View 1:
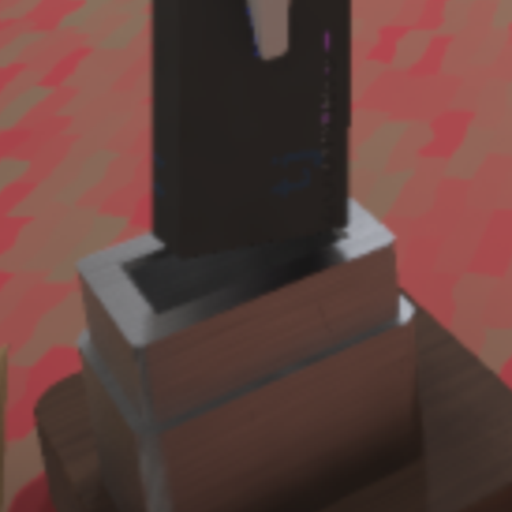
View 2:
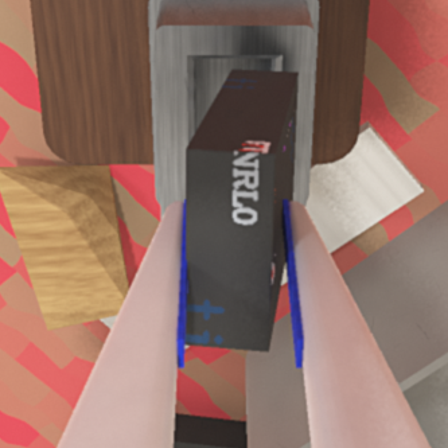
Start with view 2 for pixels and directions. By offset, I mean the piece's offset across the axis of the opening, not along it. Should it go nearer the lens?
No
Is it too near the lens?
Yes
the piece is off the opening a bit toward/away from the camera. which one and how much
toward, 0.9 mm
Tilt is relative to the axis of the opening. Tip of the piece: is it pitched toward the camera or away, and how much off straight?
Away, 12°
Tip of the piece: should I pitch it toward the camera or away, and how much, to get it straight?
Toward, 12°
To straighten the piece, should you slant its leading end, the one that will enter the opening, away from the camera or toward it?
toward
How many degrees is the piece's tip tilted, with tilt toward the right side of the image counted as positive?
7°
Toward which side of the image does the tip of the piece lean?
Right
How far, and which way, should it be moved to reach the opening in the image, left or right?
5.2 mm left
